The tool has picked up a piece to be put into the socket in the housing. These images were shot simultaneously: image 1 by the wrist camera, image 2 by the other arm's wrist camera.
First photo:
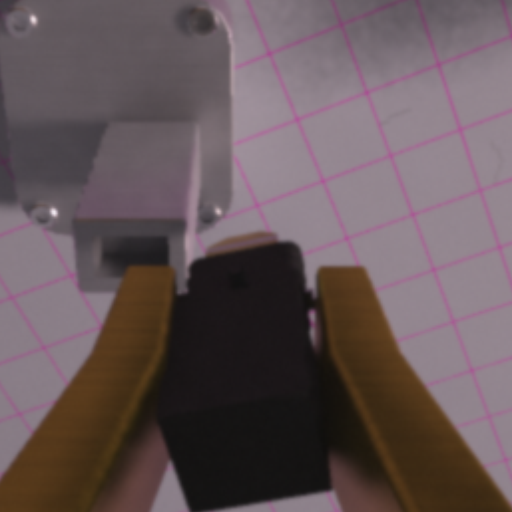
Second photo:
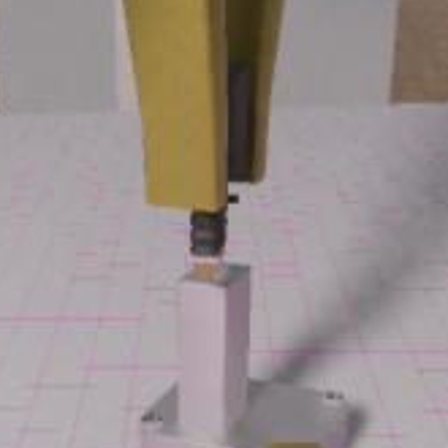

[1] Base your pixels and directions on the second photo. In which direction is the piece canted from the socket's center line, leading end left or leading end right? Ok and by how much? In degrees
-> 0°
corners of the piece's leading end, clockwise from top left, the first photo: (227, 237), (260, 230), (264, 247), (232, 254)
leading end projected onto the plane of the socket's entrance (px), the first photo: (246, 225)
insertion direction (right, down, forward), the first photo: [0.00, -0.48, 0.88]

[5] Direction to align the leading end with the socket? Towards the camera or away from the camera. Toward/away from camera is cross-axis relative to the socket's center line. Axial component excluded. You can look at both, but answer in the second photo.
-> away

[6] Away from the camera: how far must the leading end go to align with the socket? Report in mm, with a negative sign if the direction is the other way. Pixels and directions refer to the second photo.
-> 19.5
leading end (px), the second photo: (208, 277)
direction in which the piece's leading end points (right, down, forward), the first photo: [0.00, -0.48, 0.88]

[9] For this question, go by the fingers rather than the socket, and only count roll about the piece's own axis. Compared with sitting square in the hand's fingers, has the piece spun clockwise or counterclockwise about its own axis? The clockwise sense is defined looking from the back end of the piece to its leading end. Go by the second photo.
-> counterclockwise
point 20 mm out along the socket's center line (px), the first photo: (116, 325)
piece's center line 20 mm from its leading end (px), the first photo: (246, 312)
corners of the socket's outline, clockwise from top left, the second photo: (191, 278), (210, 263), (237, 267), (220, 281)
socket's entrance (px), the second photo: (215, 272)
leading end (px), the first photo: (246, 242)
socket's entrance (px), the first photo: (131, 257)
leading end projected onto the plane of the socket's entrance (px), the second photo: (208, 298)

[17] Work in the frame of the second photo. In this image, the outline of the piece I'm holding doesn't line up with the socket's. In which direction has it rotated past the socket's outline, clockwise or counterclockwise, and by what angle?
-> Counterclockwise, 13°.
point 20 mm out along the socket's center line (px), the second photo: (216, 197)
